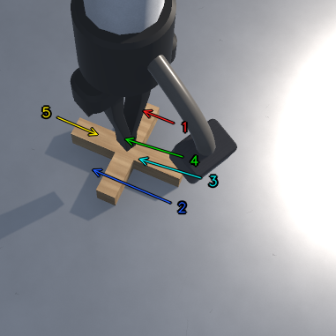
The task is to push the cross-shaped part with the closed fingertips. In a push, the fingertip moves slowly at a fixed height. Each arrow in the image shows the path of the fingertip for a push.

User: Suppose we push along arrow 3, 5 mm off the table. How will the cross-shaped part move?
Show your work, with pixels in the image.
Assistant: The push goes from (200, 177) to (140, 159).
In the image, it goes mostly left.
The center of mass is at (128, 152).
The push's line passes through the center of mass.
Pushing left, through the center of mass, slides it with almost no turn.
Answer: It slides along with almost no turn.
